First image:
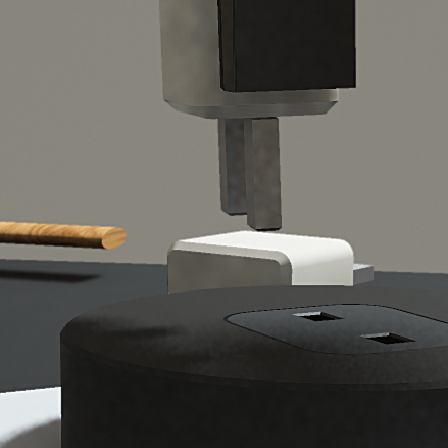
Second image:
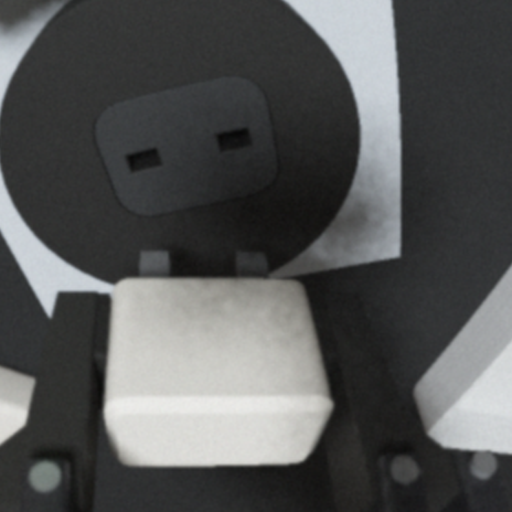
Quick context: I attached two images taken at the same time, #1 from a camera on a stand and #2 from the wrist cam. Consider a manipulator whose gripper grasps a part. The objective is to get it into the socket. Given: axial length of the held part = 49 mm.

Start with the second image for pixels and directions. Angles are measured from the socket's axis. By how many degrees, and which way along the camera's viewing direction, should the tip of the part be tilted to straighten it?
2° away from the camera
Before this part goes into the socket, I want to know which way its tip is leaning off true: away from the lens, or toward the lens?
Toward the lens
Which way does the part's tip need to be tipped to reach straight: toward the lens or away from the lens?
Away from the lens, by 2°.
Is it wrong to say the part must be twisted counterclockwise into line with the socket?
No
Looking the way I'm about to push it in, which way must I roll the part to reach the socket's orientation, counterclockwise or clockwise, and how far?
Counterclockwise, 16°.
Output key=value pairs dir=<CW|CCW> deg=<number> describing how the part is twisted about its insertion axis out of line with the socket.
dir=CW deg=16
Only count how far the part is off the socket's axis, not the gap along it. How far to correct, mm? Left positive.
1 mm
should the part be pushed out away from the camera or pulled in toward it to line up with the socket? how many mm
pulled in toward the camera, 18 mm
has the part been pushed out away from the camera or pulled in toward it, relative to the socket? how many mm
pushed out away from the camera, 18 mm
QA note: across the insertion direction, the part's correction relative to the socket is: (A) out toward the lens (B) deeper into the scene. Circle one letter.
A
